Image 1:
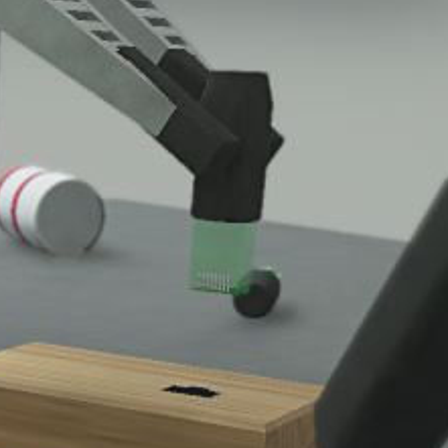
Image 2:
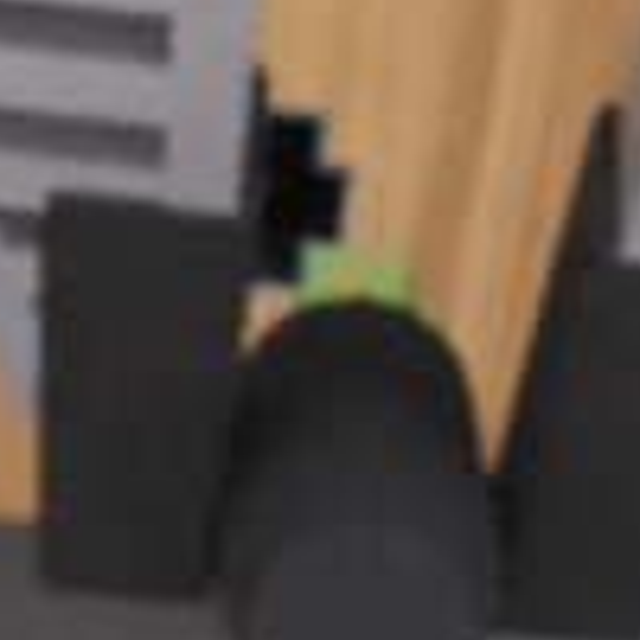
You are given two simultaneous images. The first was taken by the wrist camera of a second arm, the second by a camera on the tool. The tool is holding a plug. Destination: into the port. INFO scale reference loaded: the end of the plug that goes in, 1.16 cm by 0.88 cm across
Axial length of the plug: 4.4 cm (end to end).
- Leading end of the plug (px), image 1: x=218, y=290
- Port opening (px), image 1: x=191, y=391
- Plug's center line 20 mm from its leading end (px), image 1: x=228, y=194
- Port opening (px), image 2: x=264, y=199
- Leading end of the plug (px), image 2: x=346, y=337
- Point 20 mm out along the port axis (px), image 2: x=265, y=290
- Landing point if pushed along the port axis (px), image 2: x=337, y=236
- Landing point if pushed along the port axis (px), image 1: x=209, y=389
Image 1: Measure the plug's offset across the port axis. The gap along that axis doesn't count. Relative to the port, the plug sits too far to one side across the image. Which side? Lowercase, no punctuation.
right
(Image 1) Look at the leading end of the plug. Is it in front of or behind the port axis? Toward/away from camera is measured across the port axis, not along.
Behind
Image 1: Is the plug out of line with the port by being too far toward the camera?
No
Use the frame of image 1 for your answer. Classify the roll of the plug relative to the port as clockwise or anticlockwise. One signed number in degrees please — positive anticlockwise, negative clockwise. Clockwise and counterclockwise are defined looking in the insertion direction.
0
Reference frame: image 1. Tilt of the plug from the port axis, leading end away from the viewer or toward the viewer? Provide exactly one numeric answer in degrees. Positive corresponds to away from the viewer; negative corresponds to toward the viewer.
1
